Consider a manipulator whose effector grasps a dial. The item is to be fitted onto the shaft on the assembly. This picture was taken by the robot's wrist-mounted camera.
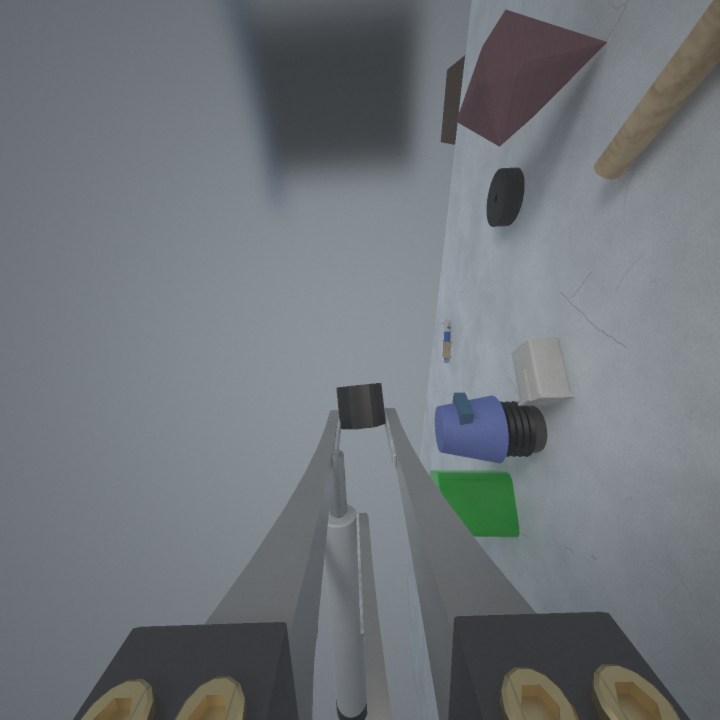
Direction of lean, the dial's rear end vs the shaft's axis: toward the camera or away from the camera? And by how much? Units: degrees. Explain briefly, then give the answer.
If it were straight, the dial would be seen about 68° from end-on
It's seen about 83° from end-on
Its rear end leans 83 - 68 = 15° away from the camera, so its leading end points toward the camera
Answer: Away, 15 deg

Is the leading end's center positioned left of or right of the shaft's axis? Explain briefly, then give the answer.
Leading end at (363, 425), shaft at (334, 451)
Gap along the axis ≈ 10.1 mm
Pushed straight on, it lands at (364, 449)
Its miss has a component of 30.0 px right
Scale that way ≈ 2.5 px/mm
Offset = 30.0 / 2.5 = 12.0 mm
Answer: Right

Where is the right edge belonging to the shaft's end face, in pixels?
(340, 450)

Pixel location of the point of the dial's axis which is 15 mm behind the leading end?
(359, 387)

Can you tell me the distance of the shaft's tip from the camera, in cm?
12.4 cm

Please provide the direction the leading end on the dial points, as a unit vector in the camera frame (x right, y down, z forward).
[0.11, 0.99, -0.10]

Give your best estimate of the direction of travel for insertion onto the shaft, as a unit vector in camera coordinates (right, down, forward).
[0.05, 0.99, 0.16]

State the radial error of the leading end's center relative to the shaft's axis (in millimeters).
12.0 mm
